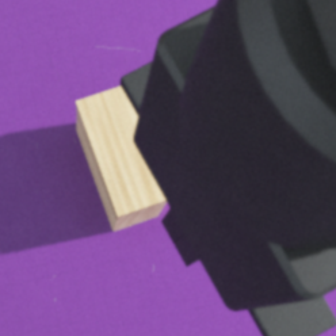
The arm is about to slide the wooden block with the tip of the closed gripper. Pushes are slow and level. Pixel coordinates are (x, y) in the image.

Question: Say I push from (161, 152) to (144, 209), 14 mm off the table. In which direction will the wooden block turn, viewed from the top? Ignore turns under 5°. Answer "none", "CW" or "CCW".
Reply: CW
